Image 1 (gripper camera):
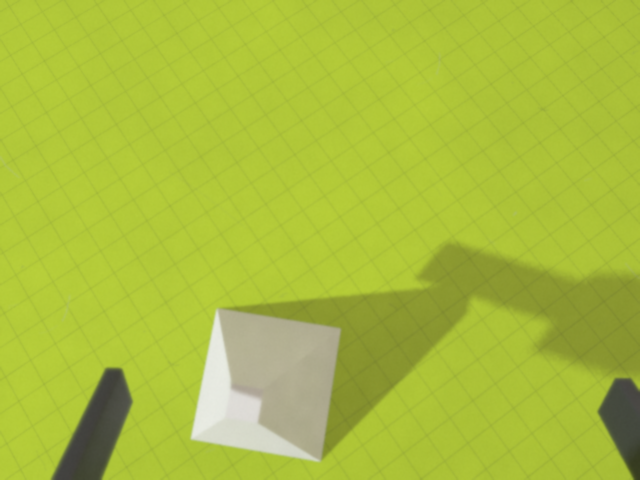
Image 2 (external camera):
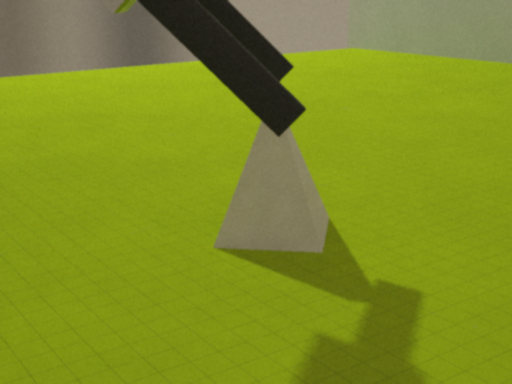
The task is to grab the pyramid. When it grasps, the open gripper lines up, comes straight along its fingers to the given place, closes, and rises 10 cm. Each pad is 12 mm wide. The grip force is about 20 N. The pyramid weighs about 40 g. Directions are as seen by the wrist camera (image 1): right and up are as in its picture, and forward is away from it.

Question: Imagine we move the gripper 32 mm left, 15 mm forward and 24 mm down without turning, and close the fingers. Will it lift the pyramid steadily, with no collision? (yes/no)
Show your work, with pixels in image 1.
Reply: Open fingertips: [27, 461] and [444, 471]
Their height above the table: 46 mm
Way in: clear.
Between the pads: nothing. They close 7 mm short of it.
Answer: no
